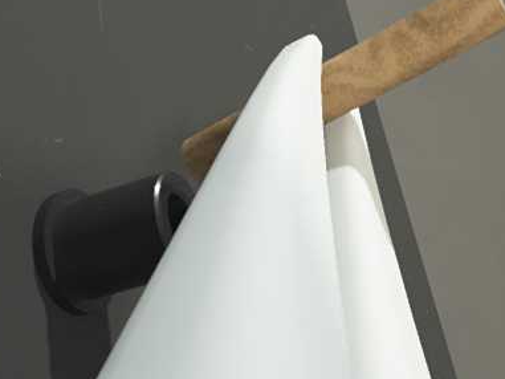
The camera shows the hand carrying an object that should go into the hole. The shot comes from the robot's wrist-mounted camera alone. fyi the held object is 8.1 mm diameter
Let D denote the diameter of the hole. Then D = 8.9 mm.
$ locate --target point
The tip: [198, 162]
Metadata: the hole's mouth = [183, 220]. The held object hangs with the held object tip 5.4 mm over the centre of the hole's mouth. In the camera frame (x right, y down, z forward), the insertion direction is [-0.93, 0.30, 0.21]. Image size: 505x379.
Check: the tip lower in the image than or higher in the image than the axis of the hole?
higher
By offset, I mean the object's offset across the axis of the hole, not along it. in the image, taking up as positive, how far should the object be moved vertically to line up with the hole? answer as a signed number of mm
-8.0 mm
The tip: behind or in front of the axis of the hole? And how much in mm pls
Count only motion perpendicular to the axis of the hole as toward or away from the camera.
in front, 0.4 mm
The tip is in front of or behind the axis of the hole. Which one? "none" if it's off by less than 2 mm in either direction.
none
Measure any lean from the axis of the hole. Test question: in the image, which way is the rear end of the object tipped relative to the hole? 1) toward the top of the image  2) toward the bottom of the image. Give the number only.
1
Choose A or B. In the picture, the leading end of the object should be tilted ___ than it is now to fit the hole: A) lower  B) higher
B
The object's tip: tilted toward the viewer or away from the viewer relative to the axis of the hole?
away
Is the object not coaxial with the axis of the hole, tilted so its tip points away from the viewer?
yes
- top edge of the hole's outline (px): [175, 193]
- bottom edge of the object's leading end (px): [209, 185]
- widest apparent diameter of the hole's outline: 56 px
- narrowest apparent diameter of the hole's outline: 24 px
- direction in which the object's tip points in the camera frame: [-0.83, 0.46, 0.31]
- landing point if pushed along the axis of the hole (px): [168, 171]
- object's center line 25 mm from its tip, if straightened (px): [347, 116]
